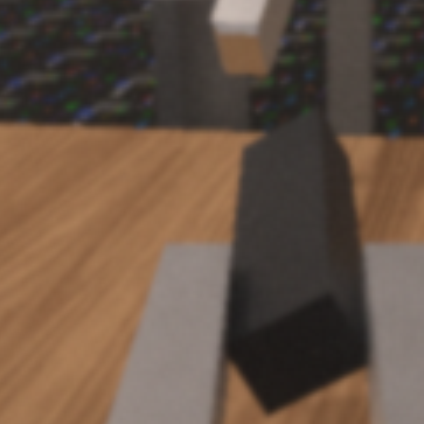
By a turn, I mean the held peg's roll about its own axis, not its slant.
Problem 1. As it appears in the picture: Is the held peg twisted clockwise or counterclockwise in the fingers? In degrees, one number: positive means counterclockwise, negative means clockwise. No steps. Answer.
29.7
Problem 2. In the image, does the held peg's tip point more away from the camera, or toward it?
away
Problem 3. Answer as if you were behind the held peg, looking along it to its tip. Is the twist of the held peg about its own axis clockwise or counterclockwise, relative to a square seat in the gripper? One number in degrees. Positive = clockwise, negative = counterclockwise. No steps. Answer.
-29.7
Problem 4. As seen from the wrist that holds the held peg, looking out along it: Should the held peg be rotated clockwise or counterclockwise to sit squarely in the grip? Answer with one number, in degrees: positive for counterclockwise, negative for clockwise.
-29.7
